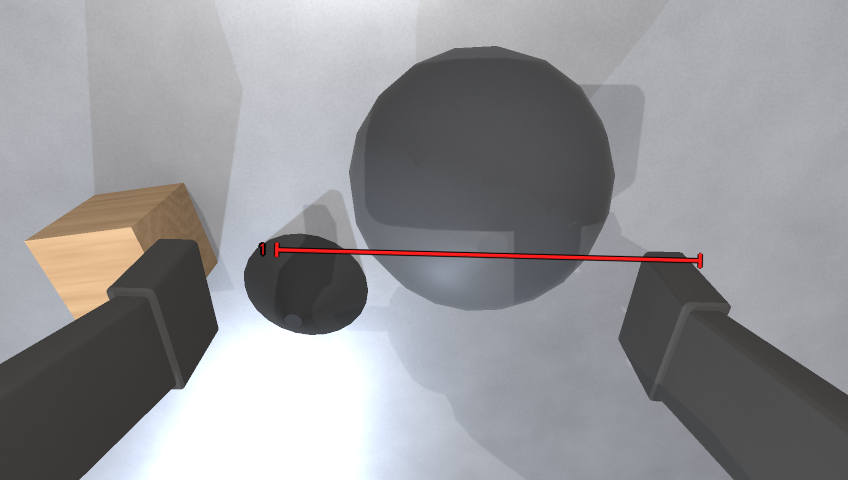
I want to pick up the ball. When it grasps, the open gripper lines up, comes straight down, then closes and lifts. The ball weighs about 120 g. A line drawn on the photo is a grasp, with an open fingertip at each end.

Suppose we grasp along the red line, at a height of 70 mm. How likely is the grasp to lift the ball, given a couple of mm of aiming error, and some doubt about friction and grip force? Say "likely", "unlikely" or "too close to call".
unlikely

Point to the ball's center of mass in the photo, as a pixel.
[477, 182]
